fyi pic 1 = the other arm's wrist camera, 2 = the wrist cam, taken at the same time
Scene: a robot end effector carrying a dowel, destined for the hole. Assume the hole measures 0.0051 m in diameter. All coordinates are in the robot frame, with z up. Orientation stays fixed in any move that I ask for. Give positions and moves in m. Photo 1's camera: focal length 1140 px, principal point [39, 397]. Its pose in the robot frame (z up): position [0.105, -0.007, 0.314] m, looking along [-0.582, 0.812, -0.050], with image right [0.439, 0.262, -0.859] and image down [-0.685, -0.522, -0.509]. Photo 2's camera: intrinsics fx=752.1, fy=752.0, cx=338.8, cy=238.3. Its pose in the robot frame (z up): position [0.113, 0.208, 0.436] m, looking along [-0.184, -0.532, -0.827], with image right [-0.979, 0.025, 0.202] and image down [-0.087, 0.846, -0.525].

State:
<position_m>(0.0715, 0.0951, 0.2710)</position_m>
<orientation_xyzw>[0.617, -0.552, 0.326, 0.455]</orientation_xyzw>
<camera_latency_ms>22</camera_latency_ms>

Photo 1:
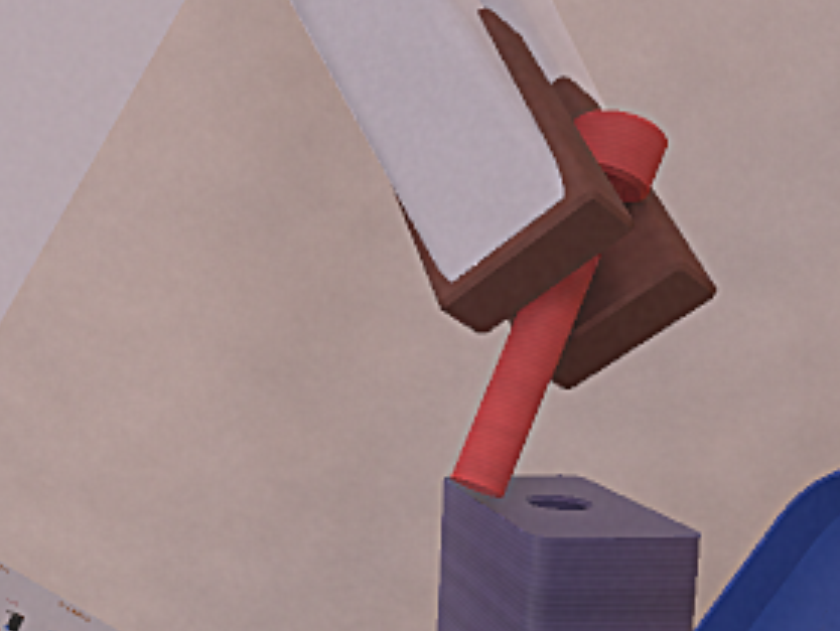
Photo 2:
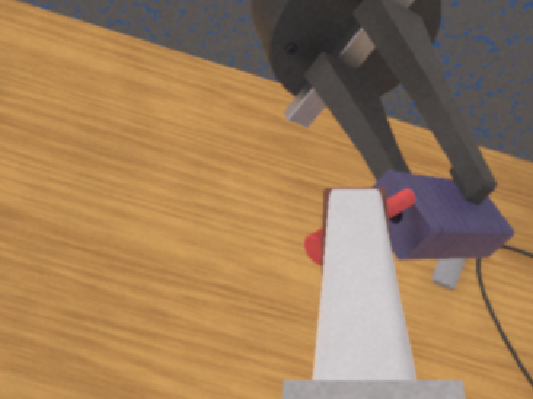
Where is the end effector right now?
(0.0715, 0.0951, 0.2710)

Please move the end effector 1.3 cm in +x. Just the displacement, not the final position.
(0.0130, 0.0000, 0.0000)

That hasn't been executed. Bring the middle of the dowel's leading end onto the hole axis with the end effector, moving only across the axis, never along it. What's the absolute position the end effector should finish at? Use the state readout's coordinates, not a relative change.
(0.0749, 0.0974, 0.2643)
